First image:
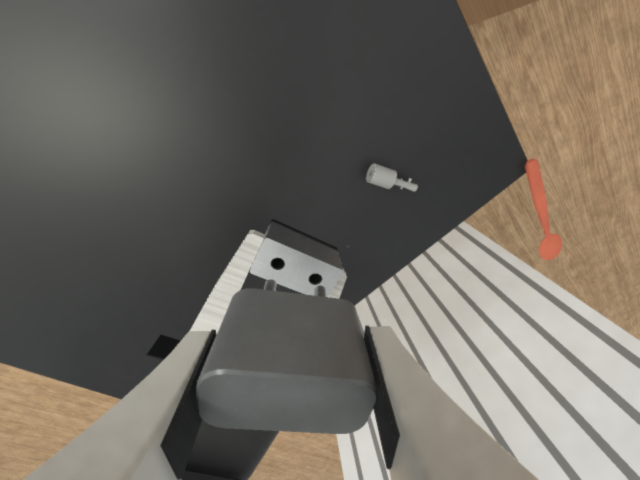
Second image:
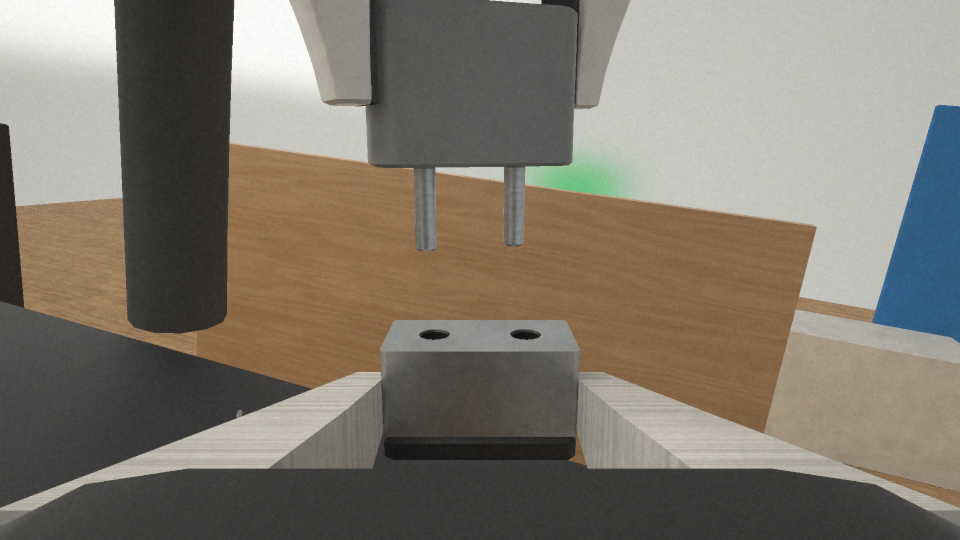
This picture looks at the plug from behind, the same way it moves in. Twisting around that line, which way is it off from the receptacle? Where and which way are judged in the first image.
Counterclockwise.
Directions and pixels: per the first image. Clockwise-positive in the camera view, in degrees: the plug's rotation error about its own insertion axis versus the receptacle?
-17°
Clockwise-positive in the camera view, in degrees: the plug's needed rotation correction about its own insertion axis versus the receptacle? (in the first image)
17°
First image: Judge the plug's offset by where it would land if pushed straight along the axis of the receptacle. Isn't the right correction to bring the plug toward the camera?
No
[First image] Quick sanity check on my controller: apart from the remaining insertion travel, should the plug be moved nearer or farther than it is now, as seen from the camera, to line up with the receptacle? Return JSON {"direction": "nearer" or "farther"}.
{"direction": "farther"}
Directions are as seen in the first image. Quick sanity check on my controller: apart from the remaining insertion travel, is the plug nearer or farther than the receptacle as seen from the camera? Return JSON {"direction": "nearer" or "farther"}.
{"direction": "nearer"}
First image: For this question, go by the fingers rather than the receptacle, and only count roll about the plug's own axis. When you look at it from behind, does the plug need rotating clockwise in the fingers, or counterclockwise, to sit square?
counterclockwise
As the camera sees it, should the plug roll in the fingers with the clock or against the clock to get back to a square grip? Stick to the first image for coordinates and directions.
against the clock
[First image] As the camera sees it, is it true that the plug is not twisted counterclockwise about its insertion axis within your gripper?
Yes
